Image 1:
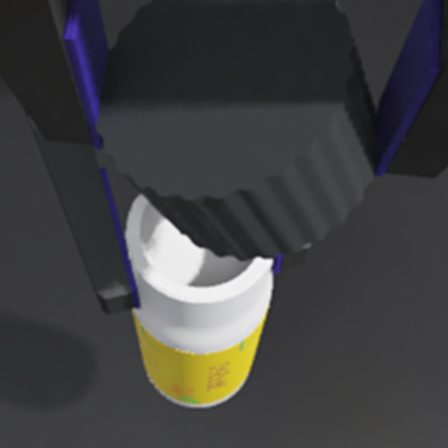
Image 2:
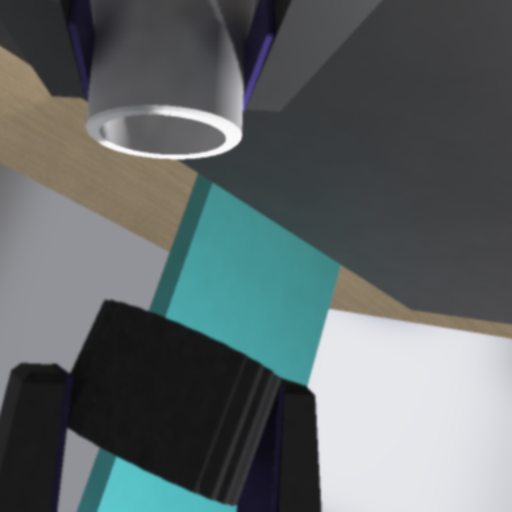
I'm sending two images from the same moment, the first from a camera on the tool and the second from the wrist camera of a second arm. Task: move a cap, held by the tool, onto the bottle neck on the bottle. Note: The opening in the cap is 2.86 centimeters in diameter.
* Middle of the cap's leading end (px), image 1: (262, 152)
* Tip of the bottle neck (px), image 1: (201, 229)
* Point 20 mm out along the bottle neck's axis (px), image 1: (203, 181)
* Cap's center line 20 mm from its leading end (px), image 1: (218, 78)
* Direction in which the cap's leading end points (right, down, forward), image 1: [0.38, 0.33, 0.87]
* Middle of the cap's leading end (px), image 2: (189, 340)
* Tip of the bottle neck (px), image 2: (162, 137)
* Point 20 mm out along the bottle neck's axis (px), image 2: (154, 246)
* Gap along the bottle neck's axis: 35.5 mm
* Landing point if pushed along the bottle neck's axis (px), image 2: (200, 148)
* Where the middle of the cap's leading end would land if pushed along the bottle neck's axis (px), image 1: (247, 245)
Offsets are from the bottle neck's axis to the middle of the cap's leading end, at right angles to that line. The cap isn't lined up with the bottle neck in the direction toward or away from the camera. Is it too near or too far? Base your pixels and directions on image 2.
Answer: Too far
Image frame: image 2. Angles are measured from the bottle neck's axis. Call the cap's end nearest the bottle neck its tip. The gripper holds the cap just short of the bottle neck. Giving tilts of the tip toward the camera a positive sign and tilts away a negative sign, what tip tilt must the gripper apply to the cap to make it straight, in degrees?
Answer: +7°
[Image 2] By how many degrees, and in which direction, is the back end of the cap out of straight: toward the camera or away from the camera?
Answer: 7°, toward the camera
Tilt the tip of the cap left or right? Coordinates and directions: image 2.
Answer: Left
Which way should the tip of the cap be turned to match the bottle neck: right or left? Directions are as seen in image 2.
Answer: Left
